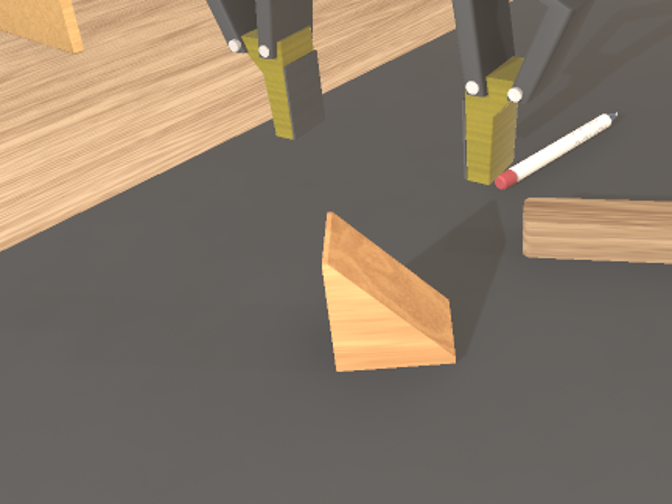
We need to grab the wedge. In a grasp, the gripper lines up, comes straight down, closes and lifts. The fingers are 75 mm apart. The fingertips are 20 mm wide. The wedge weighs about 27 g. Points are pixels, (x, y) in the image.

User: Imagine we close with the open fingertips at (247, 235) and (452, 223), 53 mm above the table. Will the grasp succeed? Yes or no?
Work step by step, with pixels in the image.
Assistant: Way in: clear.
Between the pads: nothing. They close 3 mm short of it.
Answer: No
